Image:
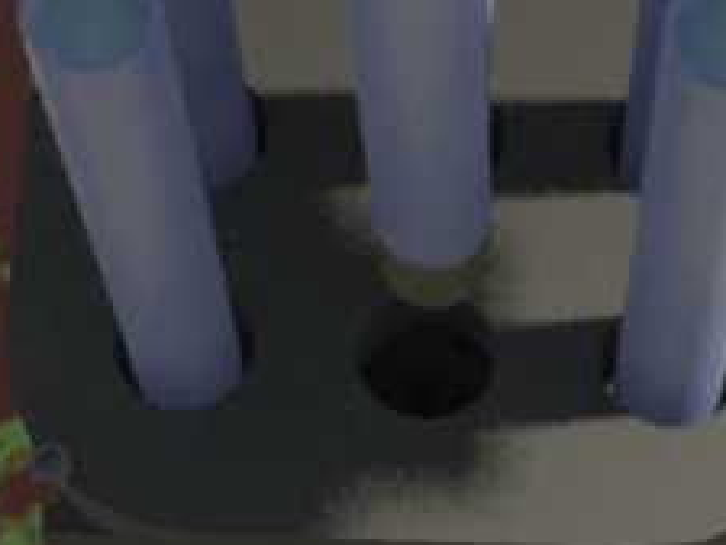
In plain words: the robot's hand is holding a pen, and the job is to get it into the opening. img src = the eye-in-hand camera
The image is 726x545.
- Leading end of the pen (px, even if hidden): (435, 260)
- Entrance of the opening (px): (426, 353)
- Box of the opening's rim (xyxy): [356, 289, 497, 418]
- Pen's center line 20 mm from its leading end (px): (427, 151)
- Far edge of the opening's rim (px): (424, 289)
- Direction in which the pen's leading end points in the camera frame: [0.03, 0.22, 0.98]
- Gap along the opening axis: 7.2 mm
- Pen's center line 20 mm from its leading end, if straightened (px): (431, 137)
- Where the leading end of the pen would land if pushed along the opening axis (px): (436, 299)
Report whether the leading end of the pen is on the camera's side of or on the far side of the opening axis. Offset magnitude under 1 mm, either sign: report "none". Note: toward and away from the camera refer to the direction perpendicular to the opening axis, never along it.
Far side
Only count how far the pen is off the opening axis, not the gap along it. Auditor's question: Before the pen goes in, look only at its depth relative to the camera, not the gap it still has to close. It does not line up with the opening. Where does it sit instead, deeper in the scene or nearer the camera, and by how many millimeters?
Deeper in the scene, 5.2 mm
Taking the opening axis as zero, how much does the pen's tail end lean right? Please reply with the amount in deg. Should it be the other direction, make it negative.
-1
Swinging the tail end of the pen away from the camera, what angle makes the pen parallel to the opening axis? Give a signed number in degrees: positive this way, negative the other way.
3
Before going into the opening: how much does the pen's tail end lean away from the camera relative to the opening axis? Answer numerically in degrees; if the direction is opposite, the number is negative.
-3
